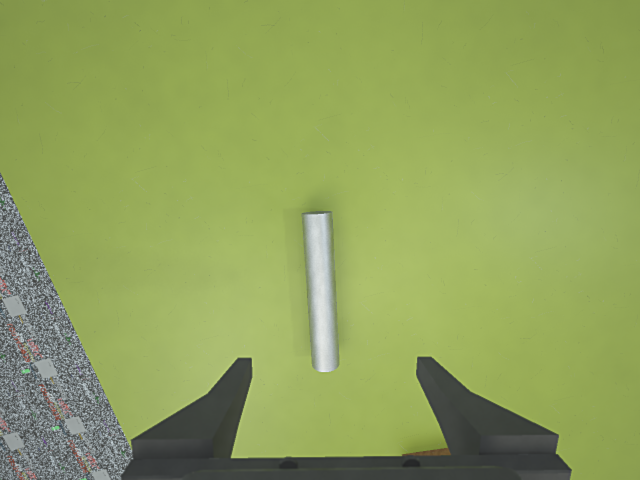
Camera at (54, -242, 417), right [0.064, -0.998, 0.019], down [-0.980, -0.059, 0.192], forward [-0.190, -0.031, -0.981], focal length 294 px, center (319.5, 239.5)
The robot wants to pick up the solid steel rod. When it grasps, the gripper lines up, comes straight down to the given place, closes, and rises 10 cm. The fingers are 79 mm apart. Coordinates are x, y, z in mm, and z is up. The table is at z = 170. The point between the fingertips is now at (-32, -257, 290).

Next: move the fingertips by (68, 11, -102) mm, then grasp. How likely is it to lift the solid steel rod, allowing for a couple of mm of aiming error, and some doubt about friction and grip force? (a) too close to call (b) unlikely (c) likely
b

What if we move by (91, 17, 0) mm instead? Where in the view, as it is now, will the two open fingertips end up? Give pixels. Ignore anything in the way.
(216, 168) and (404, 169)

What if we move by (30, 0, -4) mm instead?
(255, 303) and (421, 303)

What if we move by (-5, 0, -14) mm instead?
(257, 359) and (406, 358)

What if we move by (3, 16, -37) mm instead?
(238, 322) and (370, 322)

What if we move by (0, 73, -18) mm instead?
(121, 339) and (270, 338)

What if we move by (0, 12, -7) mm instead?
(231, 357) and (388, 356)

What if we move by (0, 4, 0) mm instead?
(244, 366) and (408, 365)

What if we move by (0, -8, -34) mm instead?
(278, 331) and (410, 331)
